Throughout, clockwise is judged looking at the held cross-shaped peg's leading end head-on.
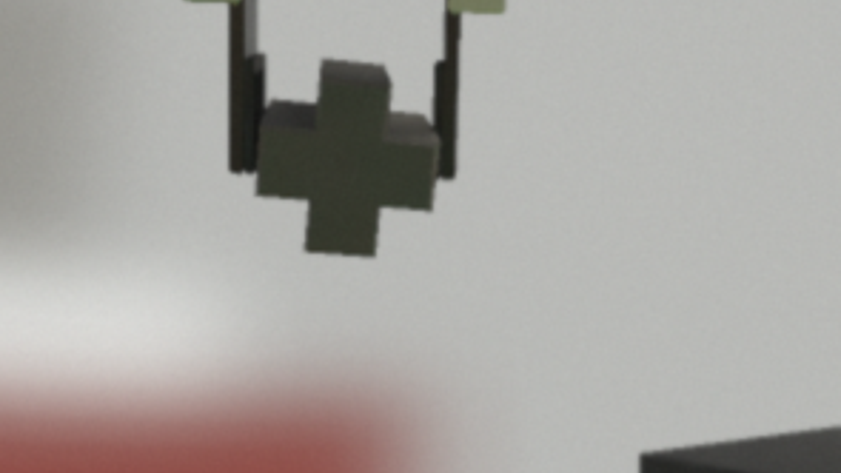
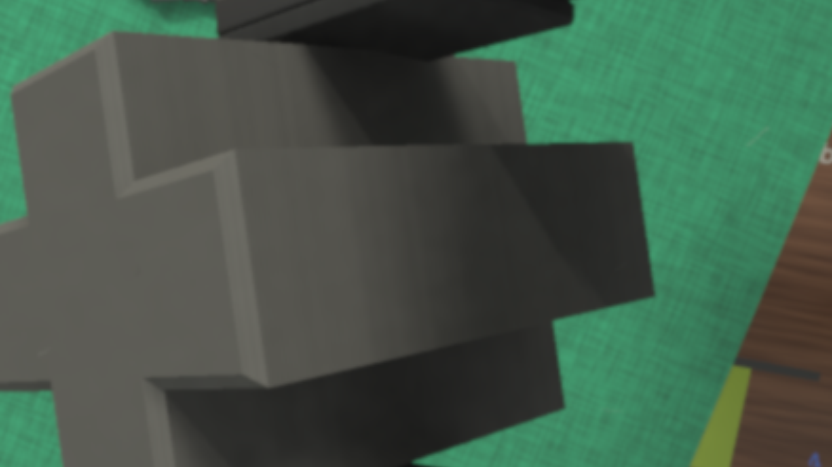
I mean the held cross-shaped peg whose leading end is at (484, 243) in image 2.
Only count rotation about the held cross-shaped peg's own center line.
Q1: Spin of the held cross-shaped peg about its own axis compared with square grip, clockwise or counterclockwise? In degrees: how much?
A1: clockwise, 4 deg
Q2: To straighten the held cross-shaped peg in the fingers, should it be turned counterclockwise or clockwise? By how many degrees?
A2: counterclockwise, 4 deg
